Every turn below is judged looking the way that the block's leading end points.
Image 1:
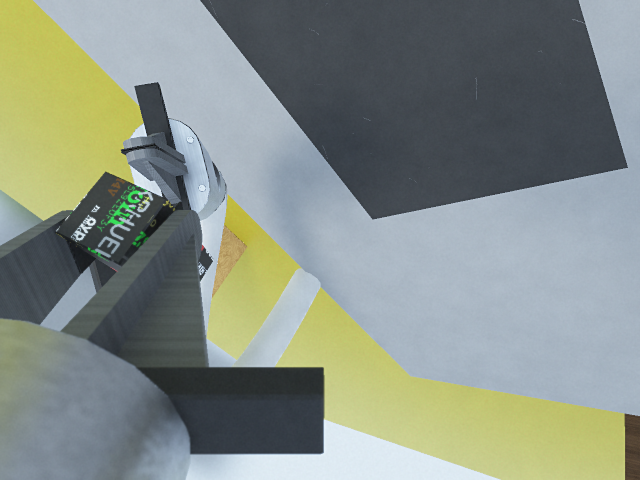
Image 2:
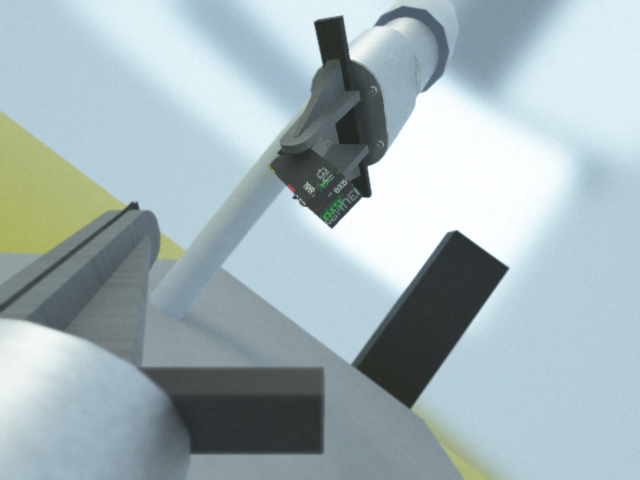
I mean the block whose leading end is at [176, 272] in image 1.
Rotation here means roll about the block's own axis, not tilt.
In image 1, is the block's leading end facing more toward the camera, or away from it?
Away

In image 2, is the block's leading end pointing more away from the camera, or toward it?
Toward

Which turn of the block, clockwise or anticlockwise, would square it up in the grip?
Anticlockwise
